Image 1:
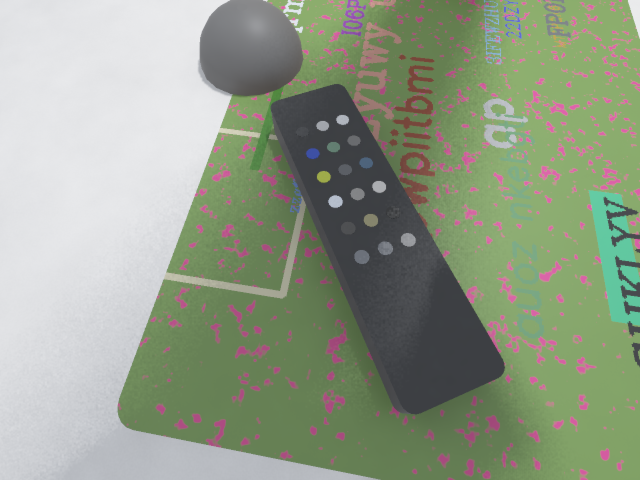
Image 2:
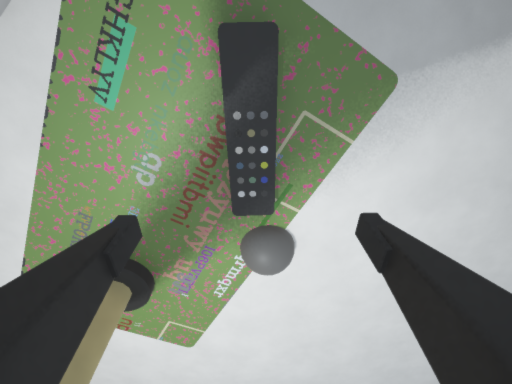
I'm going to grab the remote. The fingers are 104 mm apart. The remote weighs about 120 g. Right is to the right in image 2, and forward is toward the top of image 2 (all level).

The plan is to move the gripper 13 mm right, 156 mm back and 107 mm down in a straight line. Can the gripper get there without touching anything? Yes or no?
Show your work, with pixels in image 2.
Path of the gripper's tip: (249, 224) to (261, 276)
Height above the table: 144 mm to 37 mm
Nothing is in the way.
Answer: Yes
